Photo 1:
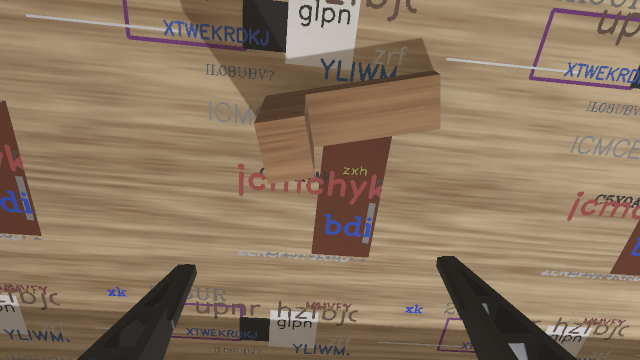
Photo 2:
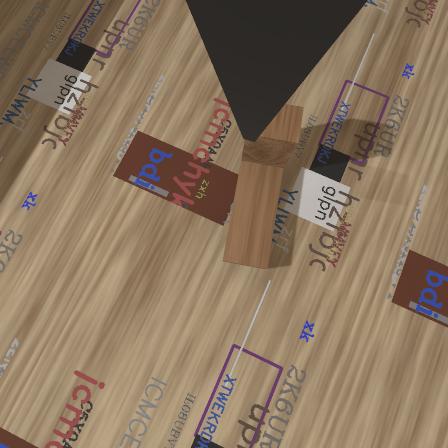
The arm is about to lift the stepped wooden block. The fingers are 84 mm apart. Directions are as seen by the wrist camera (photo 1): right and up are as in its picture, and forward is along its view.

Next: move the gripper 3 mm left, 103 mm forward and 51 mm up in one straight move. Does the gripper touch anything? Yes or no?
No

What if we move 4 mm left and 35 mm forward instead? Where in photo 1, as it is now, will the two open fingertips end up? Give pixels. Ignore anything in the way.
(212, 250) and (402, 244)
